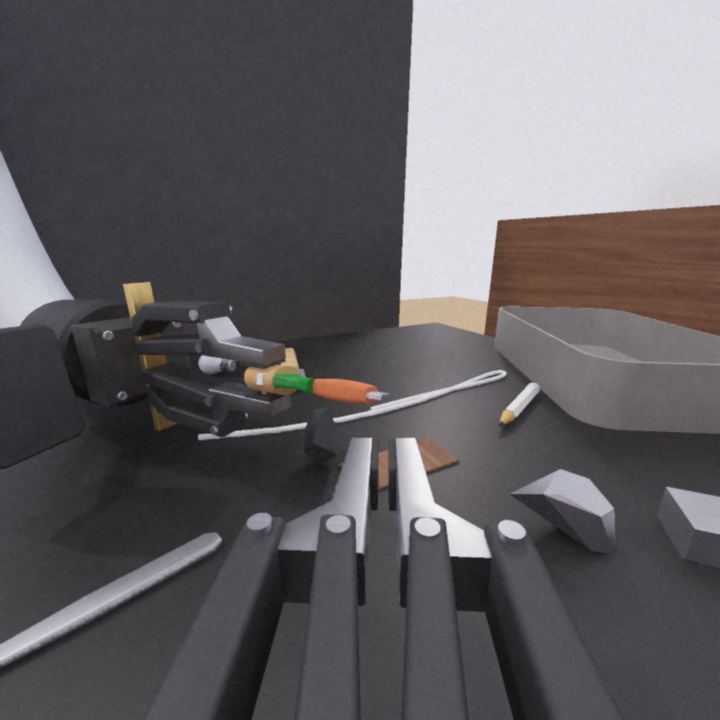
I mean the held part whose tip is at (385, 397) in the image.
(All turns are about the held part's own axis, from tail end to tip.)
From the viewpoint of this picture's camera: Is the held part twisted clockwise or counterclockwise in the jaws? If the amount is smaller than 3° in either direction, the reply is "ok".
clockwise
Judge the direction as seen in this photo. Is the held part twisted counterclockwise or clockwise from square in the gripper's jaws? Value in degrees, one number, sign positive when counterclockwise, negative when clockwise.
-17
